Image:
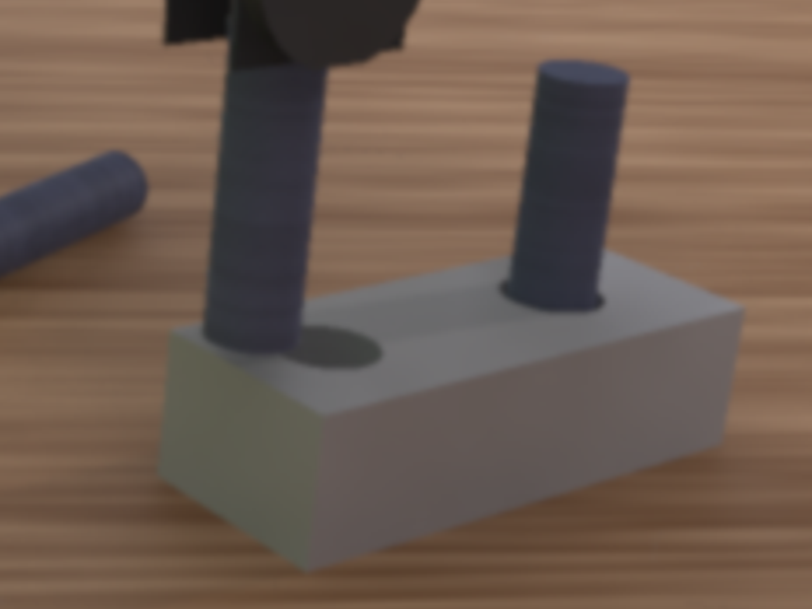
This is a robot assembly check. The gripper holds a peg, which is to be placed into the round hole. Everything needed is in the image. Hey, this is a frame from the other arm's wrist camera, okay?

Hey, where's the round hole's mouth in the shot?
x=326, y=347
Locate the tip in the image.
x=250, y=335
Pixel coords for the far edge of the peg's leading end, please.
x=253, y=318
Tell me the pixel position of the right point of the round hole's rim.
x=383, y=353
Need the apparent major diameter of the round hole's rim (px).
114
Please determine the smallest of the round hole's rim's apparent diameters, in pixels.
42
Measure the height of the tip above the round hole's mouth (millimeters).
3.6
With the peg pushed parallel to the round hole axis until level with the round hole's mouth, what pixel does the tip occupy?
x=247, y=368
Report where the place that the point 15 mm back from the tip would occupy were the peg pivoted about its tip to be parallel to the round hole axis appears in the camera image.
x=264, y=198
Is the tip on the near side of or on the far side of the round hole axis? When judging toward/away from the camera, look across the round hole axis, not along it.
near side
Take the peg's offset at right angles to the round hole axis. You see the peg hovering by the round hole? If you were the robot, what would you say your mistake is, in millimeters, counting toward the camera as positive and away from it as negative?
+8.2 mm
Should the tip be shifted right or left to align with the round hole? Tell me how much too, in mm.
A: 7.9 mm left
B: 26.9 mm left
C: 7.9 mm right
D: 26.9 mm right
C
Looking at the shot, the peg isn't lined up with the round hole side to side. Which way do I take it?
Right
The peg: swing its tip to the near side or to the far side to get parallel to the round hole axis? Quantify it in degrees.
0°
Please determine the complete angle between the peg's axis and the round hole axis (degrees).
0
